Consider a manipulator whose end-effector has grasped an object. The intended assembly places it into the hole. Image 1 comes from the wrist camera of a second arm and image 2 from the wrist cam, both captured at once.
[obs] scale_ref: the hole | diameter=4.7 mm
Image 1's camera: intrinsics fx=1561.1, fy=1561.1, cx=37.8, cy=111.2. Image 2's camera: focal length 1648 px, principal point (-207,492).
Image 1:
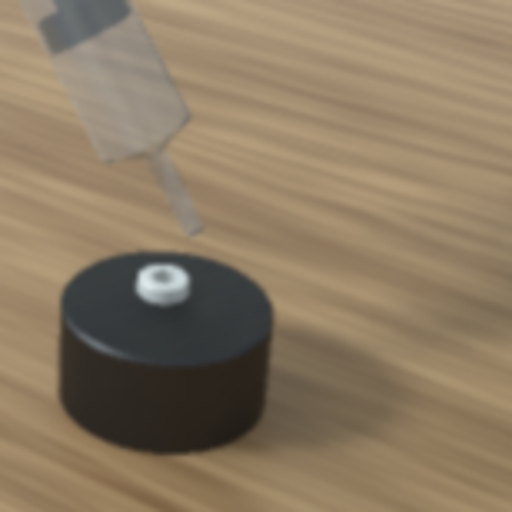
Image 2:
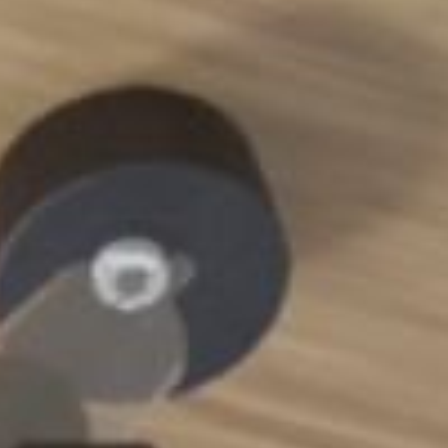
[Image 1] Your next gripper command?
Swing the object's tail end 31° right and 14° towards the camera, pivoting on its leading end. Shift the object 5 mm left and 6 mm towards the camera. Then guide it straight in.
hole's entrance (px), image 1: (163,276)
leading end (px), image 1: (195,232)
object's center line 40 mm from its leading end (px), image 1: (92,33)
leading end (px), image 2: (180,267)
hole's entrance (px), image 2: (133,281)
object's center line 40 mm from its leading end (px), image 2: (20,423)
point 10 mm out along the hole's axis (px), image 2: (144,331)
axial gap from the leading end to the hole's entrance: 6 mm
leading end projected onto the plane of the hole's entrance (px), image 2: (172,236)
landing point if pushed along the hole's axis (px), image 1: (193,262)
